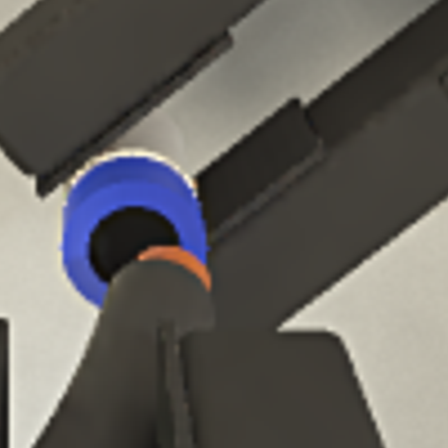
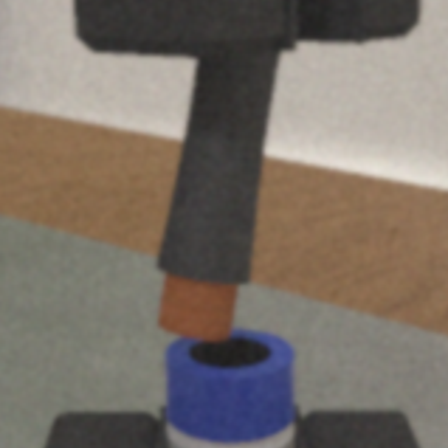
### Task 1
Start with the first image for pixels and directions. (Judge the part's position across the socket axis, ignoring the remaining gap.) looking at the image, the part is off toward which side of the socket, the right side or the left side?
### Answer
the right side
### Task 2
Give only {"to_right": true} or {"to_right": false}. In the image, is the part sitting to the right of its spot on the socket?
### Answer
{"to_right": true}
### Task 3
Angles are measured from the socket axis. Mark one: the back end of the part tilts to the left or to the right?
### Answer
left
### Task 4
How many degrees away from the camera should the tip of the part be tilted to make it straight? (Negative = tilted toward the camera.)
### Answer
-3.5°
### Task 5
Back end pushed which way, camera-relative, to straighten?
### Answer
Away from the camera.
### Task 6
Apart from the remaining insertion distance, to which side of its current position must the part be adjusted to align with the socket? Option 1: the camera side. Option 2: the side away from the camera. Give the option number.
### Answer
1
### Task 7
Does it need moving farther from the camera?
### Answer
No.
